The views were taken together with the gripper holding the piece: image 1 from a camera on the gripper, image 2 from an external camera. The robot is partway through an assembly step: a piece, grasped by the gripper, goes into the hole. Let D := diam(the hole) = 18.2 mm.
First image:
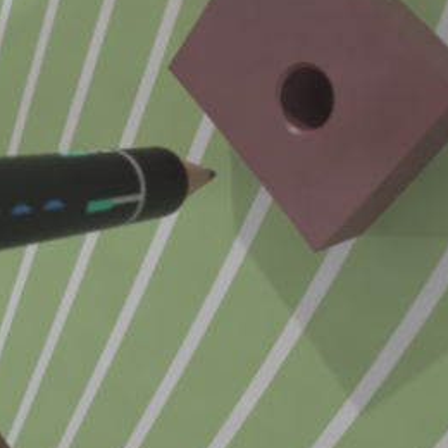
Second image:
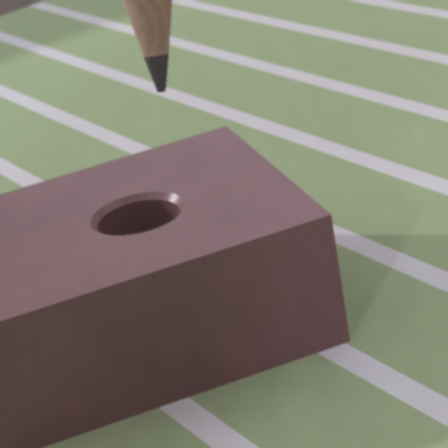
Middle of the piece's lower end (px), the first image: (213, 174)
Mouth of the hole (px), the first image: (304, 99)
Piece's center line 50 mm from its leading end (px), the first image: (100, 190)
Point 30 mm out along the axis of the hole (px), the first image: (242, 103)
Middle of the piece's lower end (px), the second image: (161, 91)
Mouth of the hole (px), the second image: (137, 212)
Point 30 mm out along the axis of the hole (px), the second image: (106, 80)
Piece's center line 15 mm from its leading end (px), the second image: (149, 11)
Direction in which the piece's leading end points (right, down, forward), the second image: [0.14, 0.95, 0.28]
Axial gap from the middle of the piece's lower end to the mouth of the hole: 31.1 mm
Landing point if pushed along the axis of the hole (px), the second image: (192, 237)
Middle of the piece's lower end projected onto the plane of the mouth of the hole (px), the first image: (279, 162)
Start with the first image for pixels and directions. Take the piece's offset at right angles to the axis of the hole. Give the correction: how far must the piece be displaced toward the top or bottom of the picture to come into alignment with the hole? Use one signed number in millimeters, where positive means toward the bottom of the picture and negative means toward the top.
-17.0 mm
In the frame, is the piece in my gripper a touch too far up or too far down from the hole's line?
down
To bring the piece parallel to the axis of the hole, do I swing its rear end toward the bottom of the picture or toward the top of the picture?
Down
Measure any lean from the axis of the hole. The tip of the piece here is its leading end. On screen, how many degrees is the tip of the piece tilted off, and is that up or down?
2°, down
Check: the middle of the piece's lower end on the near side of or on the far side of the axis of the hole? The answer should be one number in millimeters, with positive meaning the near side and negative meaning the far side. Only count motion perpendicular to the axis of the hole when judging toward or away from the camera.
-11.2
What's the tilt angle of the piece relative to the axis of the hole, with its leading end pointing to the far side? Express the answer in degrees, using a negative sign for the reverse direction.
+12
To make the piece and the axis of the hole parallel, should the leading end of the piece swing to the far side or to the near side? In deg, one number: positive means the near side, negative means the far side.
+12
